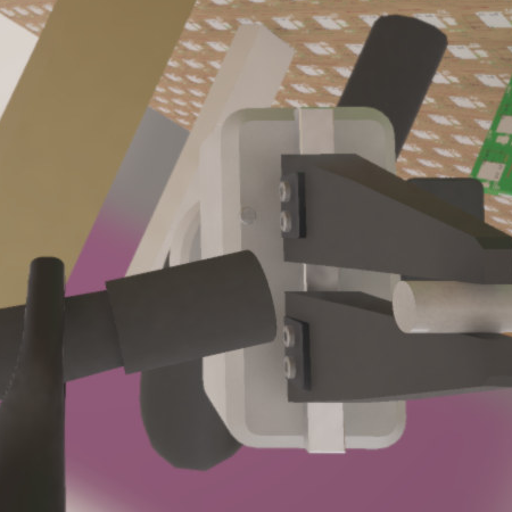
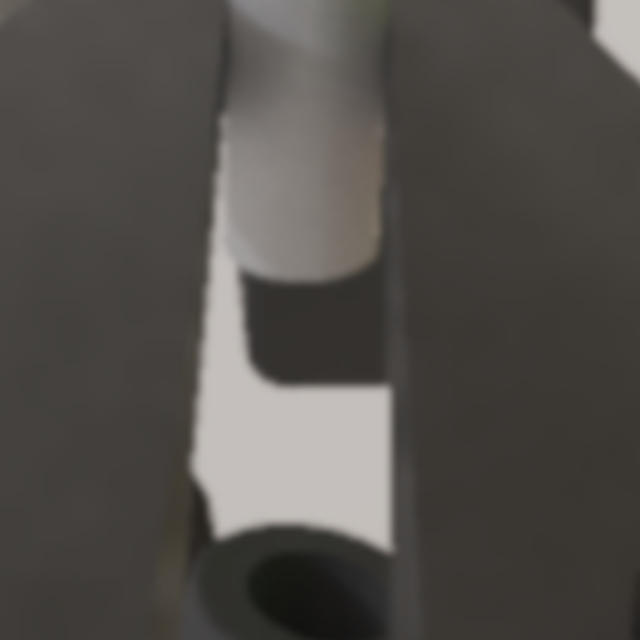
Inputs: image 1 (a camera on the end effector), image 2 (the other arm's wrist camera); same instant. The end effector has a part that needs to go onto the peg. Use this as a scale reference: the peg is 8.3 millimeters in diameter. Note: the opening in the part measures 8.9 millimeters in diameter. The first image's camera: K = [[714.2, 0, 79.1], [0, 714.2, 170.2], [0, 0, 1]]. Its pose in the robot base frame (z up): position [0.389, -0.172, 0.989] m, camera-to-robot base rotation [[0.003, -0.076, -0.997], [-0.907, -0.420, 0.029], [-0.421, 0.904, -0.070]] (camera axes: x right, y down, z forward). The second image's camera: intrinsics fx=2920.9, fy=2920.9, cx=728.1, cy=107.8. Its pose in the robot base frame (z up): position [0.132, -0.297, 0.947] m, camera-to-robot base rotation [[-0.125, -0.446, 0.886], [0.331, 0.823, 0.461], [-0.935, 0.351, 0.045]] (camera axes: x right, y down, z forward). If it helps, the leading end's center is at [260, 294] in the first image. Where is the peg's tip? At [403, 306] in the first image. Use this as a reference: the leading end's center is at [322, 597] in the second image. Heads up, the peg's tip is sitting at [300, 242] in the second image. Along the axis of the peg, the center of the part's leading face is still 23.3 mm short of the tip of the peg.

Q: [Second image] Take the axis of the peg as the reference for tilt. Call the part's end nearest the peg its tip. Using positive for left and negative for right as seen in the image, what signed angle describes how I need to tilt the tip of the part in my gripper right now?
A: 12°

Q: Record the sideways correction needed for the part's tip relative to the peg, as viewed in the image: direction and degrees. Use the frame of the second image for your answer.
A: Left, 12°
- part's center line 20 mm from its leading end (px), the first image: [141, 321]
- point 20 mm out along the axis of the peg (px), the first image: [281, 307]
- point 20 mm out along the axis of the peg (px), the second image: [289, 548]
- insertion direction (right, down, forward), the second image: [0.10, -0.89, -0.44]
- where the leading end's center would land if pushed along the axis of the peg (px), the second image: [337, 244]
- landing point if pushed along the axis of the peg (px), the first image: [403, 294]
